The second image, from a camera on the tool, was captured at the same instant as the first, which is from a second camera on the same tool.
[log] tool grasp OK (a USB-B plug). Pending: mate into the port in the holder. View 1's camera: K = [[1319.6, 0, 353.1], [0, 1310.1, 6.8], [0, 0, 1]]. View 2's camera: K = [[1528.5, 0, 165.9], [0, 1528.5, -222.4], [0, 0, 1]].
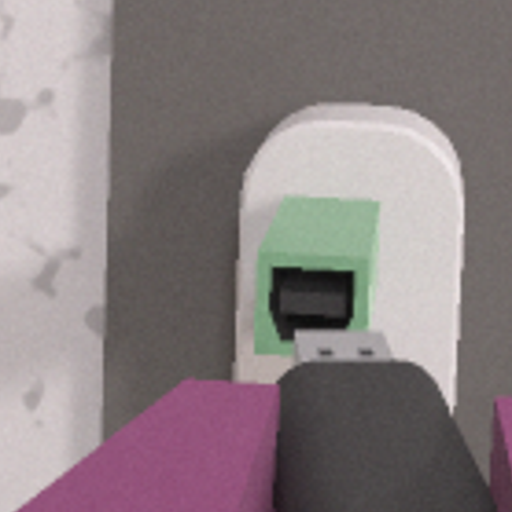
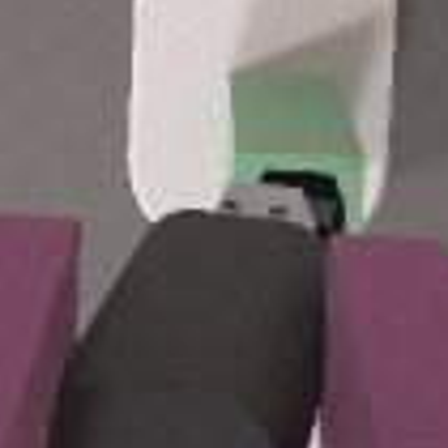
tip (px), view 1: (336, 368)
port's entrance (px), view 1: (311, 306)
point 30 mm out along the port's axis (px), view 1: (274, 431)
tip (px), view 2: (263, 228)
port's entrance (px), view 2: (296, 214)
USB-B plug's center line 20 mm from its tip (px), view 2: (217, 339)
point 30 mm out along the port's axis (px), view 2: (325, 388)
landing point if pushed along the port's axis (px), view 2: (259, 184)
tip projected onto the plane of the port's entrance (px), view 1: (344, 332)
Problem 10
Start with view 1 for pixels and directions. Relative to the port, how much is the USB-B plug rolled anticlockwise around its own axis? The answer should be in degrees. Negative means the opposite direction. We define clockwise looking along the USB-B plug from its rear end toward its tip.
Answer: 0
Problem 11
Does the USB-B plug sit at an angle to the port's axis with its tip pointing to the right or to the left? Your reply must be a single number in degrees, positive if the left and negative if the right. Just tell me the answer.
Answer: 11
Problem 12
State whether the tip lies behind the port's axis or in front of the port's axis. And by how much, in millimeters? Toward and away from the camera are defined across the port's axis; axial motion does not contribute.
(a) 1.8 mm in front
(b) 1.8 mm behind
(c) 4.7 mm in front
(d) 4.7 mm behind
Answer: b
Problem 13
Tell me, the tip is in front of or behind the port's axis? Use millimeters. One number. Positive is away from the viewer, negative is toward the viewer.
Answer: 1.8
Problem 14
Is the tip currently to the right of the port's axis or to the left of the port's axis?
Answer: right
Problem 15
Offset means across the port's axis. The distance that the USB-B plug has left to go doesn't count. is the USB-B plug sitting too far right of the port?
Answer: yes
